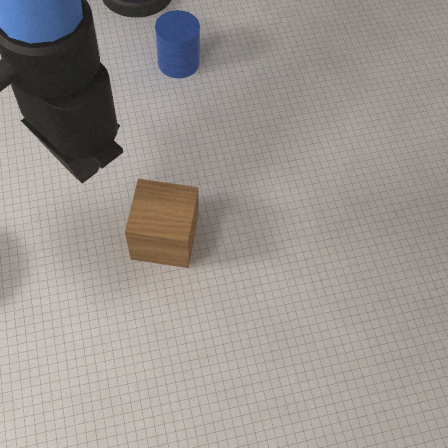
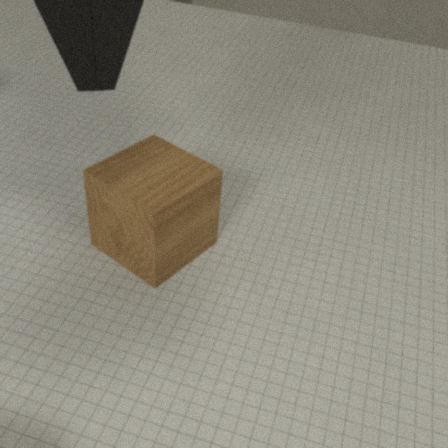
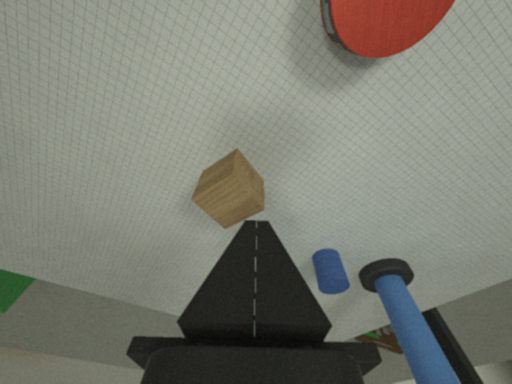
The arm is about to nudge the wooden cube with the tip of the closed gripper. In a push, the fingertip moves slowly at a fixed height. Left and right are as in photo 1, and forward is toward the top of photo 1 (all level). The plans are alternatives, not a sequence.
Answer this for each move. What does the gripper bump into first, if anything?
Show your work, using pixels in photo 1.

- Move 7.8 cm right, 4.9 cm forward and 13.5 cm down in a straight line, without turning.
Path of the gripper's tip: [84, 173] to [187, 208]
Height above the table: 13.5 cm to 0.0 cm
After 9.6 cm, a finger hits the wooden cube at [145, 199].
Answer: The wooden cube

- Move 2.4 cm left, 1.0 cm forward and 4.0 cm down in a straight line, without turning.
Path of the gripper's tip: [84, 173] to [64, 188]
Height above the table: 13.5 cm to 9.5 cm
Nothing is in the way.
Answer: Nothing
